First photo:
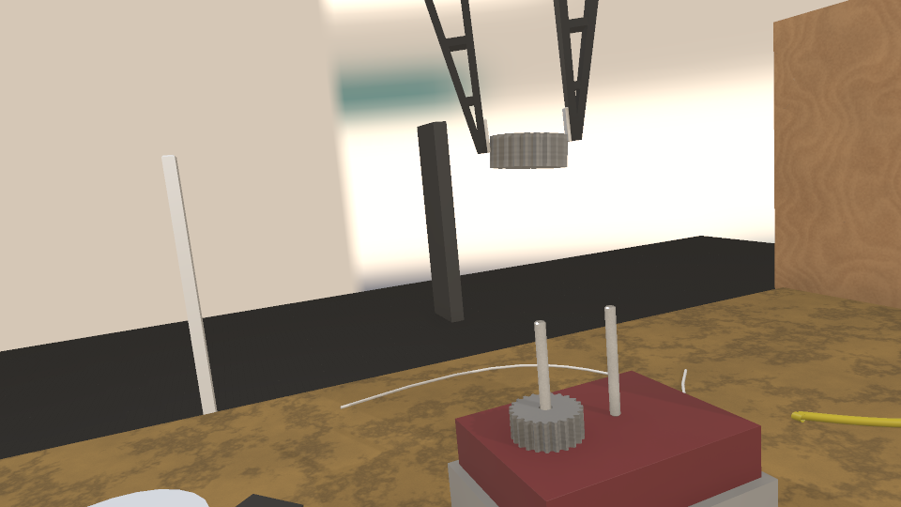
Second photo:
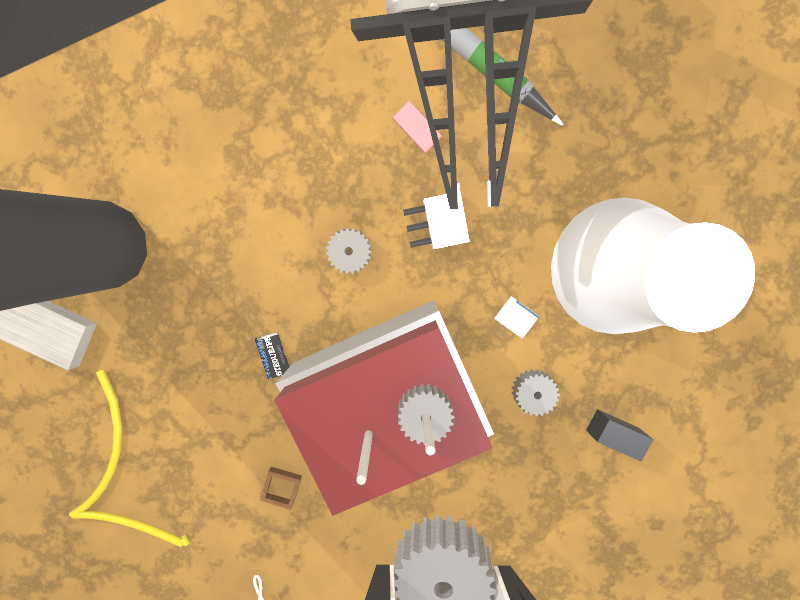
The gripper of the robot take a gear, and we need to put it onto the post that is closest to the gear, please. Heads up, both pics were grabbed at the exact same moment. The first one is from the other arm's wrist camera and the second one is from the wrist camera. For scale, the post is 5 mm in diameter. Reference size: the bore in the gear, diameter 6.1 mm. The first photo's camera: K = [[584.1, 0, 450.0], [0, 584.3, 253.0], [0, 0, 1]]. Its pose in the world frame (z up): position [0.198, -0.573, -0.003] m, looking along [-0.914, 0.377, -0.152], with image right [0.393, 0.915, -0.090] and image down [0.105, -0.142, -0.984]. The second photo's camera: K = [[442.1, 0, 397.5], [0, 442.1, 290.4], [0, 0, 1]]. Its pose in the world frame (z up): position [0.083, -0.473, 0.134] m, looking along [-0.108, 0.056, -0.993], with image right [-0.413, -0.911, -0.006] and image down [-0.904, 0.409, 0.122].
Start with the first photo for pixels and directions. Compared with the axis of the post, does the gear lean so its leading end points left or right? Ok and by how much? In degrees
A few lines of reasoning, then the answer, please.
Leading end at (528, 167)
10 mm back along its center line: (528, 144)
If it were straight, that would be at (526, 144)
The difference has a component of 1.8 px right
At about 2.34 px/mm, that's 1.8 / 2.34 = 0.8 mm
Its rear end leans asin(0.8 / 10) = 5° that way, so its leading end points left
Answer: Left, 5°

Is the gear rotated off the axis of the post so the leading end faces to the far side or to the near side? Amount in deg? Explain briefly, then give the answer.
If it were straight, the gear would be seen about 89° from end-on
It's seen about 92° from end-on
Its rear end leans 92 - 89 = 3° to the far side, so its leading end points to the near side
Answer: Near side, 3°

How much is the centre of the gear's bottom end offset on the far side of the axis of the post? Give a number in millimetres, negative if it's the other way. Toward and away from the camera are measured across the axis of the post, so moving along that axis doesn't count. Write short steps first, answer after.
The first photo: leading end at (528, 167), post at (539, 321)
The second photo: leading end at (442, 558), post at (430, 451)
Let g be the gap along the axis, d the offset away from the first photo's camera, and s the offset to the right in the first photo
s ≈ -0.3 mm
In the first photo it looks 66.4 mm out along the axis: 0.96 g + 0.27 d = 66.4
In the second photo it looks 35.1 mm out along the axis: 0.46 g + 0.86 d - 0.22 s = 35.1
Solving: g = 67.9 mm, d = 4.4 mm
Answer: 4.4
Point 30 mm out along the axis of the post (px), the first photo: (535, 254)
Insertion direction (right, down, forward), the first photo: [0.09, 0.98, 0.15]
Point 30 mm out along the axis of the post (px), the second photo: (435, 484)
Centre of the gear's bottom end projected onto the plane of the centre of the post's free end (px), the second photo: (430, 460)
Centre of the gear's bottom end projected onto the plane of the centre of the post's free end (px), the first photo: (538, 318)
